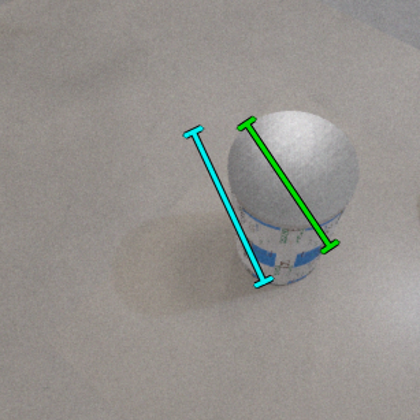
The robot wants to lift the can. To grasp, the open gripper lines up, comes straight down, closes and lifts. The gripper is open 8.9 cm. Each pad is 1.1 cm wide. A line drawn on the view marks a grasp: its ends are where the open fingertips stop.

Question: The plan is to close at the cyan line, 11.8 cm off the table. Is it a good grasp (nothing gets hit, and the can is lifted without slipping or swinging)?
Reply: No
